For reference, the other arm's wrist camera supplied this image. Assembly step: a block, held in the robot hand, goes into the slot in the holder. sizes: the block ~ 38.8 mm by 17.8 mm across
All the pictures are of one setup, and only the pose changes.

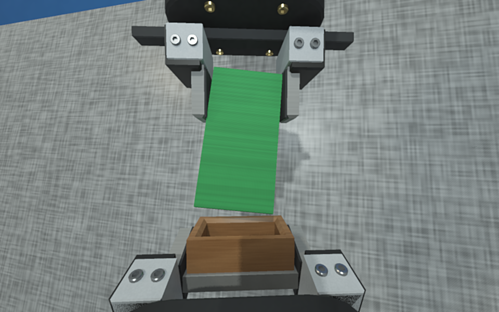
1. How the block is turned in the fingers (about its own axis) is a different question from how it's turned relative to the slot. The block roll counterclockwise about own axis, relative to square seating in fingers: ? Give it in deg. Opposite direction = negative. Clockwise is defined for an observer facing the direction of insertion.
0.0
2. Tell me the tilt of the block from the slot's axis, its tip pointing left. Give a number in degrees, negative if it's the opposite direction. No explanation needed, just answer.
+6.2
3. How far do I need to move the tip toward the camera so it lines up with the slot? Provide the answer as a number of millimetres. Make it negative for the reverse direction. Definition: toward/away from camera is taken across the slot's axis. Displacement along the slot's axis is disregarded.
-1.2
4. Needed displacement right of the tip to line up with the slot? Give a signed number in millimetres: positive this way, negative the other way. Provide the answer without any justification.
+3.6
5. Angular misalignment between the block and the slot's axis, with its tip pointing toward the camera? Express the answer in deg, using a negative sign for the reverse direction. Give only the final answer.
+13.5

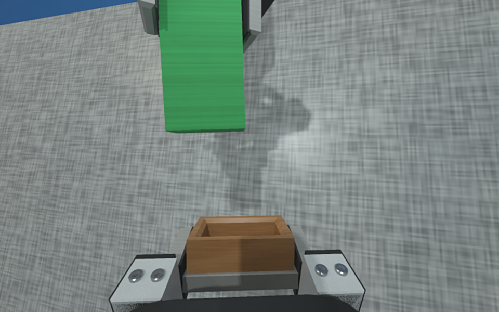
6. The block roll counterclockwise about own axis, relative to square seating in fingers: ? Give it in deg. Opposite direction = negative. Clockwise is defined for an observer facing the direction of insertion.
-18.4
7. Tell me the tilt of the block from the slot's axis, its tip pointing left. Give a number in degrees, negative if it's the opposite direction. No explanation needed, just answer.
-2.0
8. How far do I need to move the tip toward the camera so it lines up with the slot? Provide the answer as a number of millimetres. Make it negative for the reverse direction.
+3.9
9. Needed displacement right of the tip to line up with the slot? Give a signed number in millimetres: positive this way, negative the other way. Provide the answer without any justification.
+17.0
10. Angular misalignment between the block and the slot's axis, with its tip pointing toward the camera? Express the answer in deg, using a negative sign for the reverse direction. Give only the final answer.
-0.7

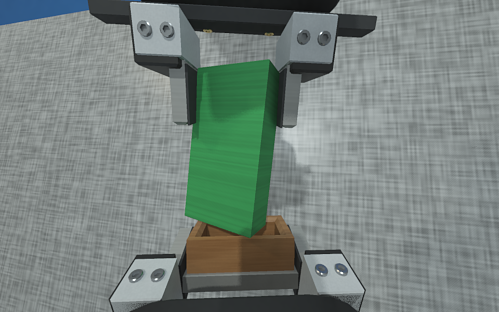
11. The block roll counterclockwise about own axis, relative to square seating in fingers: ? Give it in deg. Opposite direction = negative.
-29.2
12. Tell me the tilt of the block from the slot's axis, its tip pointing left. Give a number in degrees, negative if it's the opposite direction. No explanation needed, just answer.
+6.0
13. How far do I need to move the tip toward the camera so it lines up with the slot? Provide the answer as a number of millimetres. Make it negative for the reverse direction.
-2.7
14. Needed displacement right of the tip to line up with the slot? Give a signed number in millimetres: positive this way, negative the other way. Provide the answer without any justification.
+8.7

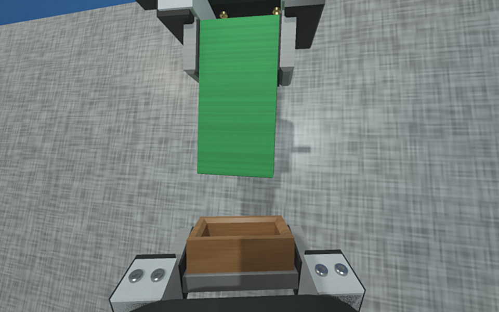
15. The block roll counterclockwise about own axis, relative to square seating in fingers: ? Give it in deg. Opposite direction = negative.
0.0
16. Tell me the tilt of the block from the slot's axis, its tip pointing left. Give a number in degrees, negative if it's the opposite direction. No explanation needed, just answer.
+2.0
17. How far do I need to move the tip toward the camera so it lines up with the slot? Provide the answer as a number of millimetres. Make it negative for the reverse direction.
+2.1
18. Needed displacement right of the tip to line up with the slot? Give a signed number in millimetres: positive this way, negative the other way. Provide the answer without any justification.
+1.8
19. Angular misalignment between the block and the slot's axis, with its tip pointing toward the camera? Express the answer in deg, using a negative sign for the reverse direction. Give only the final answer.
0.0

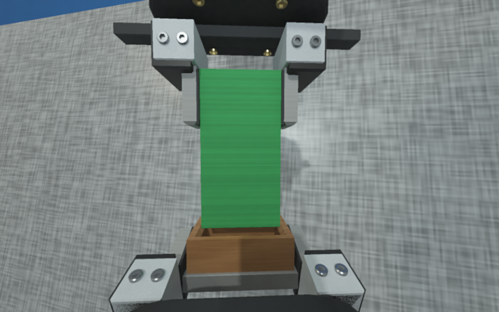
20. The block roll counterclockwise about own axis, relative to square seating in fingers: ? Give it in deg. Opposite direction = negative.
0.0
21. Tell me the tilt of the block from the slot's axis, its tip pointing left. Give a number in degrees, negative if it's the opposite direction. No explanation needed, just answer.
0.0
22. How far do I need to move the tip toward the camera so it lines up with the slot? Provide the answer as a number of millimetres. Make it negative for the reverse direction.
0.0
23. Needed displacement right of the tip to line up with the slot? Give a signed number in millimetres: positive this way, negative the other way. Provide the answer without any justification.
0.0
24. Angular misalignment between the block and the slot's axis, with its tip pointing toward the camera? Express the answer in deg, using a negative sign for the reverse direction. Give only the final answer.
0.0

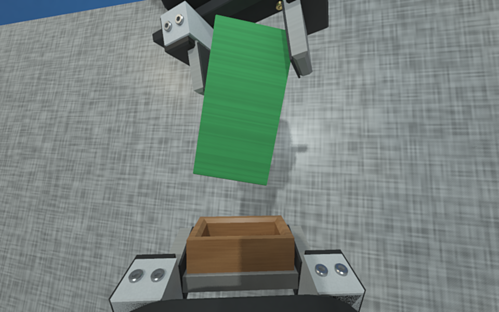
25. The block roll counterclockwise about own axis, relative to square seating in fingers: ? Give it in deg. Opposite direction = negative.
+26.4
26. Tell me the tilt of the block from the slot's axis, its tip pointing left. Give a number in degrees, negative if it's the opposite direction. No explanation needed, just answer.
+9.8
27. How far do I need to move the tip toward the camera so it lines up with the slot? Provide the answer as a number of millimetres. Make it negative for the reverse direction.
+6.4
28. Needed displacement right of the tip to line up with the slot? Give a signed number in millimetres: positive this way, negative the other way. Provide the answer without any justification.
+5.4
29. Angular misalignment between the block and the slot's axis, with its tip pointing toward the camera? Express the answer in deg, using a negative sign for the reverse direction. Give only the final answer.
-5.0

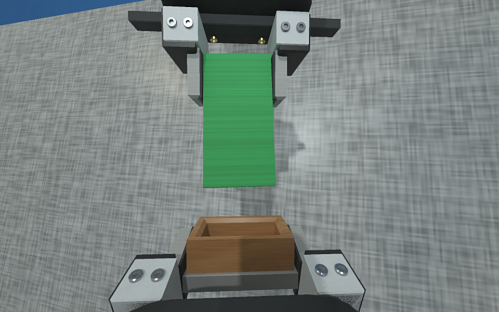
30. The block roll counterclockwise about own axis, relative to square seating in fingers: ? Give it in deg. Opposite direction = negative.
-0.9
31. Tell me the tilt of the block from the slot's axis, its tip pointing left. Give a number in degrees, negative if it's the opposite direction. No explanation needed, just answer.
-1.0
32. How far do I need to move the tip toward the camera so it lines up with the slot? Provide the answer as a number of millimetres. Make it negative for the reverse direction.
+7.7
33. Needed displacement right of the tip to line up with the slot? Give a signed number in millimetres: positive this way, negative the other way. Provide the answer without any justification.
+0.6
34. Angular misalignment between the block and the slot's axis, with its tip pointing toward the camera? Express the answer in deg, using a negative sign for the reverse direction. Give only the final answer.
+9.7

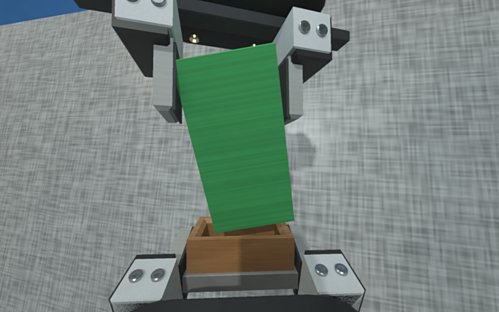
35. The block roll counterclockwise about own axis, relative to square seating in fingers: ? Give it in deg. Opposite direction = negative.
-12.1
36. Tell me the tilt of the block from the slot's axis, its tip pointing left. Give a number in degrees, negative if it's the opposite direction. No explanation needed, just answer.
-9.4
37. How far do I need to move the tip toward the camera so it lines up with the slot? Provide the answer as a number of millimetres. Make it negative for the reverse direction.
-2.4
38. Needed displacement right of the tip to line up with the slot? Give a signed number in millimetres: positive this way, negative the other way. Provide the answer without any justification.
-6.8
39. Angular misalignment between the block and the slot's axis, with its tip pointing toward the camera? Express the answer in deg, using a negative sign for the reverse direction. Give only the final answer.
-14.4
